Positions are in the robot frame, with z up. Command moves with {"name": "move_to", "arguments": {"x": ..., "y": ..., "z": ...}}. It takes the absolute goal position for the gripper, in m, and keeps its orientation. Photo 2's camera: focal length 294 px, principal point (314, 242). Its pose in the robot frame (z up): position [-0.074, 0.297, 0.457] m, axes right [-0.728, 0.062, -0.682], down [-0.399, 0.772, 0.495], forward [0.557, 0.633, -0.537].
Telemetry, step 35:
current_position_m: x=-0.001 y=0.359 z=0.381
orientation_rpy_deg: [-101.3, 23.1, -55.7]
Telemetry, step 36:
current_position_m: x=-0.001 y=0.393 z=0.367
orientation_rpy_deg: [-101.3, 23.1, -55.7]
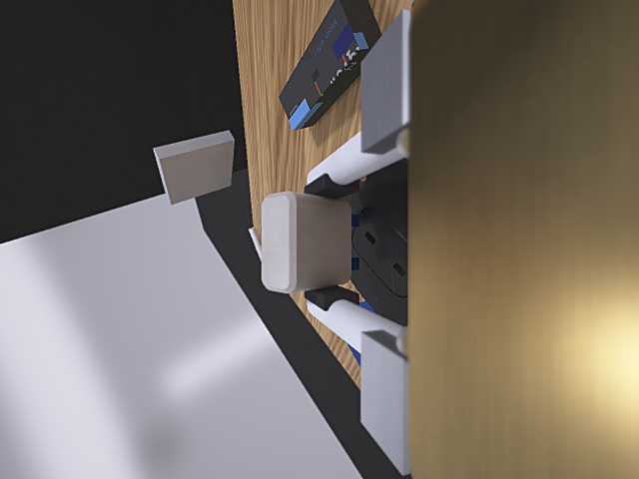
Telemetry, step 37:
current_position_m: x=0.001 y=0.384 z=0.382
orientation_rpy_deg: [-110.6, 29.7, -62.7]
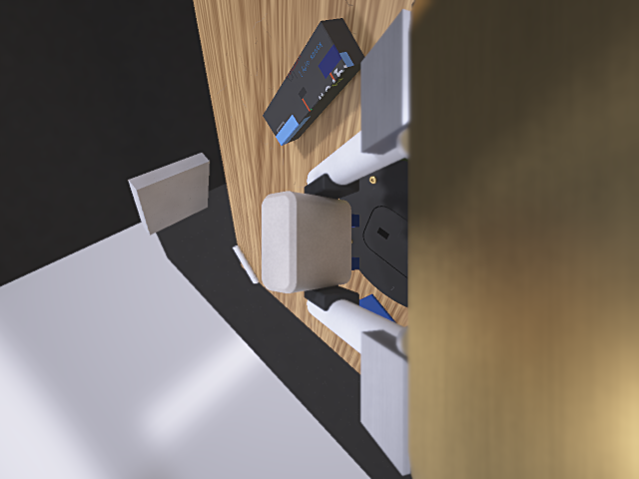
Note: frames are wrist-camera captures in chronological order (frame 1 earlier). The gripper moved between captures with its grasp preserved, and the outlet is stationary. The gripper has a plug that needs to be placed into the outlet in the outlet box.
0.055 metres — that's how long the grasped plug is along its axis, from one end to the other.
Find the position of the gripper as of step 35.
x=-0.001 y=0.359 z=0.381
